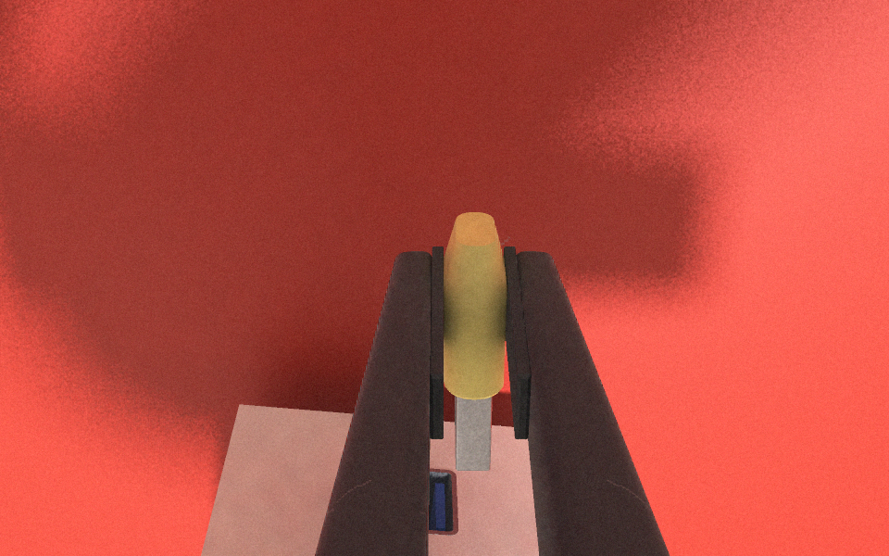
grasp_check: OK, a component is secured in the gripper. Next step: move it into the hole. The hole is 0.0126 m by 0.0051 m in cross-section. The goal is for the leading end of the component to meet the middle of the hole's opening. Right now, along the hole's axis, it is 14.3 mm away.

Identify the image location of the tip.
(471, 442)
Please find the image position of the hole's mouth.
(434, 500)
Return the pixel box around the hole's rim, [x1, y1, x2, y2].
[417, 470, 453, 532]
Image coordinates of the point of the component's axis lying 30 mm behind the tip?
(475, 243)
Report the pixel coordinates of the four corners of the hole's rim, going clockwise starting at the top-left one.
(417, 470), (451, 473), (453, 532), (417, 529)
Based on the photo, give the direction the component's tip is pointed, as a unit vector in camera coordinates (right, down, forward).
[0.00, 0.87, 0.49]
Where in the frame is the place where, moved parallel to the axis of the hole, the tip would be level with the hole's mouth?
(458, 524)
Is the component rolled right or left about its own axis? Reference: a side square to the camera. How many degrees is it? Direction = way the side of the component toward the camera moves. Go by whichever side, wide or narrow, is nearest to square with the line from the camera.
Right, 2°
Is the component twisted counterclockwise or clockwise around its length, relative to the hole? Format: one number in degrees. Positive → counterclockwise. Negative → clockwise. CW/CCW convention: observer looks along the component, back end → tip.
-1
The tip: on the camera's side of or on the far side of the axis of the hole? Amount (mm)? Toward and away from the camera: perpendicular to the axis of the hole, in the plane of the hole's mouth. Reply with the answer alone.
Camera's side, 4.2 mm
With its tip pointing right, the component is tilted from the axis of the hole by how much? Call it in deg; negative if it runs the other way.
7
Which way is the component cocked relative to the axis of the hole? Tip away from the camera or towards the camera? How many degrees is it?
Away, 1°
